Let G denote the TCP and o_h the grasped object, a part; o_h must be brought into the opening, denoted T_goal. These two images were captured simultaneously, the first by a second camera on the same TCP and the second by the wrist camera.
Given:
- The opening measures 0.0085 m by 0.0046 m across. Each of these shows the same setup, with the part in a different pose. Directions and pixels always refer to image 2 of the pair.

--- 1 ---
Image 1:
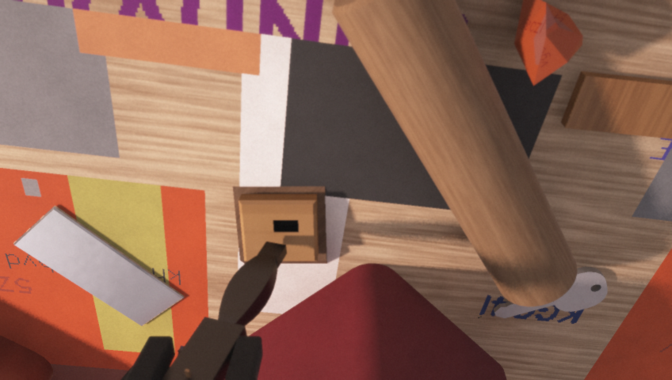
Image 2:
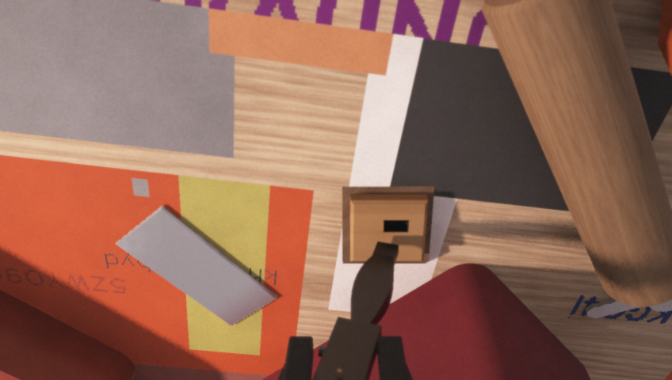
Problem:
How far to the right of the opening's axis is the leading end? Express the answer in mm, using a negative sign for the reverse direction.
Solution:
-4.0

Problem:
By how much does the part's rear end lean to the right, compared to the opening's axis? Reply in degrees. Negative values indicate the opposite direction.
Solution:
-19

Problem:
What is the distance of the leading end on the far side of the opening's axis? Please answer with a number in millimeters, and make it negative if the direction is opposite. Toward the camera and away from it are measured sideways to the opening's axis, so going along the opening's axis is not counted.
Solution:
+5.0

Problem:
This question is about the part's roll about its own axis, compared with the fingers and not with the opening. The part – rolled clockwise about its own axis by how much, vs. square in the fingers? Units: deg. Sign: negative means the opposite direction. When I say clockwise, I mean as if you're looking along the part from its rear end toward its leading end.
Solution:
-2

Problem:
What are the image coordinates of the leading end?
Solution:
(388, 246)

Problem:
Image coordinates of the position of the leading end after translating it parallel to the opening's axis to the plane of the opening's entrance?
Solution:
(387, 240)

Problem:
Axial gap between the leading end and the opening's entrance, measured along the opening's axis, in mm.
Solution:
4.2 mm

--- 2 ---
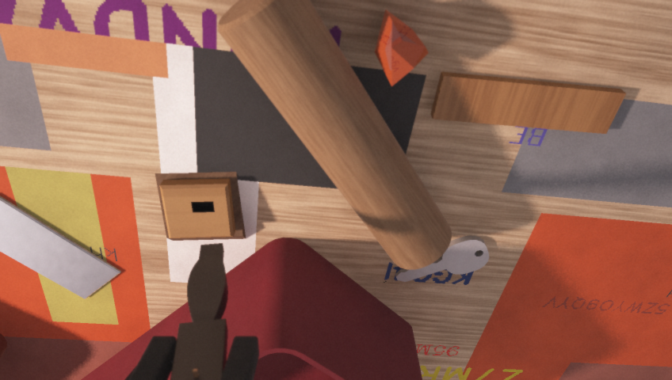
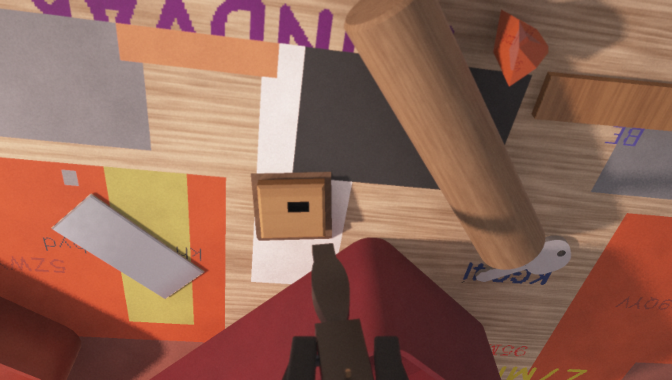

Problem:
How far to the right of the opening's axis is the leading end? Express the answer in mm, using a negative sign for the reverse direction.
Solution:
+9.3

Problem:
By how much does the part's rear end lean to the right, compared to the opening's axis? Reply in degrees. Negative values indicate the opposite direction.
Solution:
+6

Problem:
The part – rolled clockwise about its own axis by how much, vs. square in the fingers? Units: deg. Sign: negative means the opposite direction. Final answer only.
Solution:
+1

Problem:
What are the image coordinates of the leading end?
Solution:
(322, 247)

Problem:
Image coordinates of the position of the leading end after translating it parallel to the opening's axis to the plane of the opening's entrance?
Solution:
(321, 207)

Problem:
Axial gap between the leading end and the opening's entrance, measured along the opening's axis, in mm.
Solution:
30.0 mm

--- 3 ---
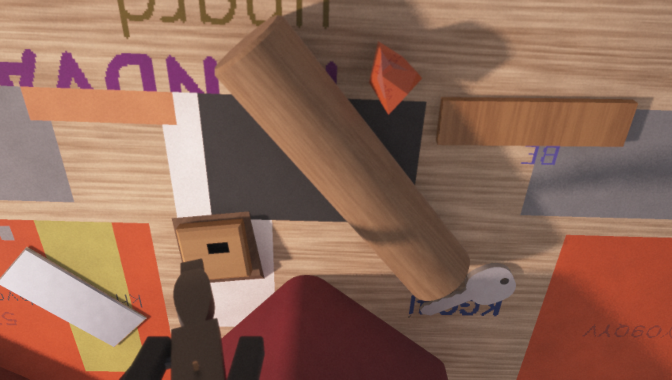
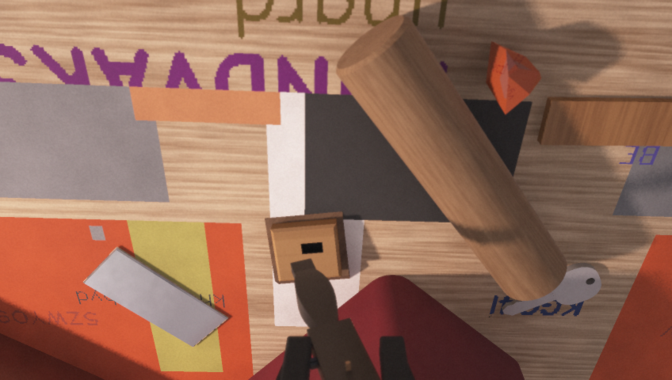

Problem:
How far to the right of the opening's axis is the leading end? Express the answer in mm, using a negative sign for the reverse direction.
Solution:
-3.1

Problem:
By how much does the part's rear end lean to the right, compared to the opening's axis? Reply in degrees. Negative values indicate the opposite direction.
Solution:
+18

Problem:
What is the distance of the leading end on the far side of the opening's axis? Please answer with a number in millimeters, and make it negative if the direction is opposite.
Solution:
-7.0

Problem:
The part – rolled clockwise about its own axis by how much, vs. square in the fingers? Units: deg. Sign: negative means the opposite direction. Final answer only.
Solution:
-4

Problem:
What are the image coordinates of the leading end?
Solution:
(301, 264)

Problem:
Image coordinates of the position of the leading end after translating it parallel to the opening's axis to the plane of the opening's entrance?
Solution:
(306, 231)

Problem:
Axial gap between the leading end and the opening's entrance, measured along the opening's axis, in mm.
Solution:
26.8 mm

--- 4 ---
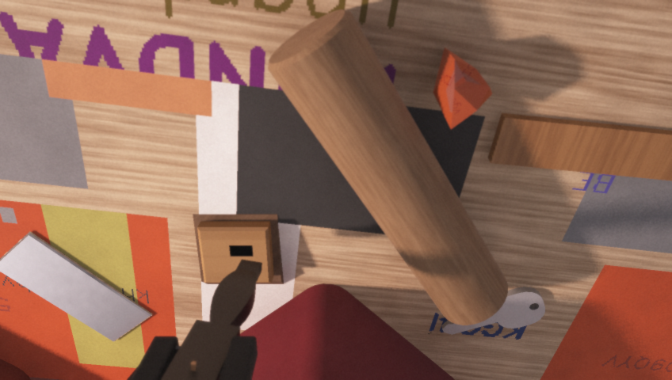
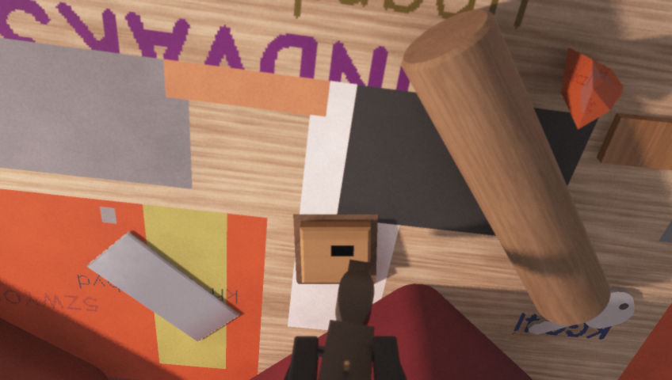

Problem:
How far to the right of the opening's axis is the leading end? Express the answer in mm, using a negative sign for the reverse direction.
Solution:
+6.1

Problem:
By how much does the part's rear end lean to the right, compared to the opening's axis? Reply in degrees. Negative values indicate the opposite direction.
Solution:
-5

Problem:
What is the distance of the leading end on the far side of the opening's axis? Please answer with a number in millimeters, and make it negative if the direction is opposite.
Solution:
-0.9

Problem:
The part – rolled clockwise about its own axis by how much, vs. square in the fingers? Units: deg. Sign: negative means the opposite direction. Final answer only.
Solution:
+7

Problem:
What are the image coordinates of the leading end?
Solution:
(359, 264)

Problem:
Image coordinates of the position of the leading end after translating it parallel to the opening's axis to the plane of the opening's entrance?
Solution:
(358, 248)

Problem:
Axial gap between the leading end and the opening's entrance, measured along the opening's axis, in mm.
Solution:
11.8 mm

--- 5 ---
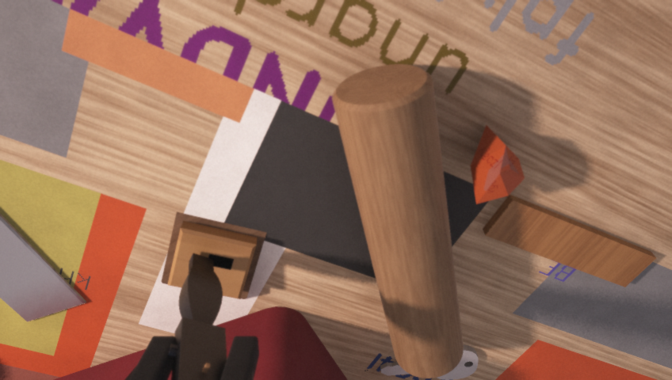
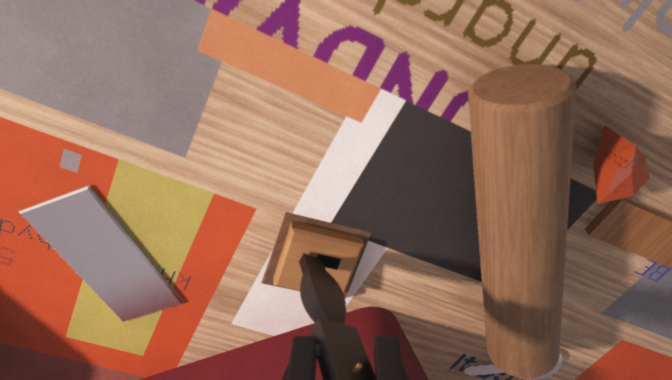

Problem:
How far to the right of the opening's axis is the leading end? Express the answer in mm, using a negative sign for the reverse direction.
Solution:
-6.0

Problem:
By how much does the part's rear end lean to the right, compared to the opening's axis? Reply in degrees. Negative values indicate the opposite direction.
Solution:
+7

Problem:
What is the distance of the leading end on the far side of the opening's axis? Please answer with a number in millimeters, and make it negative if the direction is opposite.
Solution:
-2.5

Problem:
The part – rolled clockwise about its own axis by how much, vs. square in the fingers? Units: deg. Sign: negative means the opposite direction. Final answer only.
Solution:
+30

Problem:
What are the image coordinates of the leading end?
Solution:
(310, 259)

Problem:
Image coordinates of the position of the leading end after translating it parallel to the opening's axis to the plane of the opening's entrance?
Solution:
(310, 258)

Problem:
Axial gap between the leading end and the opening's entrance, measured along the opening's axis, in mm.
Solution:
1.1 mm

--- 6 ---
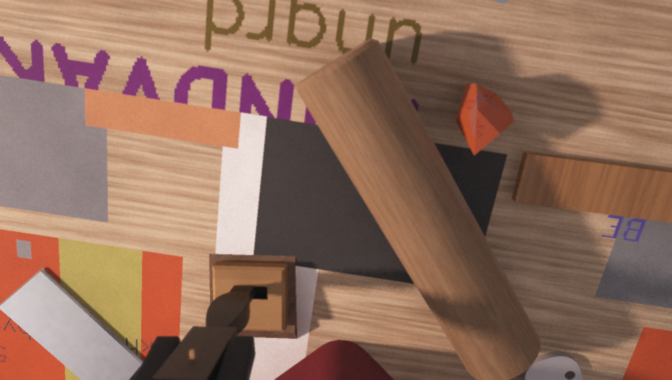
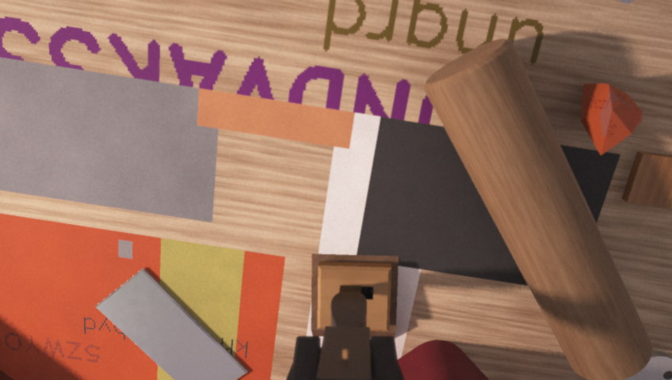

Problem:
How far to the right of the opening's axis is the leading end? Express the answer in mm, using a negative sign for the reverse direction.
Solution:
-3.9

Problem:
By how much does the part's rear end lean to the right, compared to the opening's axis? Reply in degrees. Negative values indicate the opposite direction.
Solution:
0

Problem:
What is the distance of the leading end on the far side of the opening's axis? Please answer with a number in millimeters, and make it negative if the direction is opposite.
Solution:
-0.9

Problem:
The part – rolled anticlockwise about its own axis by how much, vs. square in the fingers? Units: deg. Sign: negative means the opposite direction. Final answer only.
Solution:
0

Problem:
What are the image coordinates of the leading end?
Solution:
(350, 290)

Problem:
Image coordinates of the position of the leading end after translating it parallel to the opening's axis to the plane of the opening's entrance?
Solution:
(350, 289)

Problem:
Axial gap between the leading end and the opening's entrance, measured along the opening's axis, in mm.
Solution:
0.2 mm
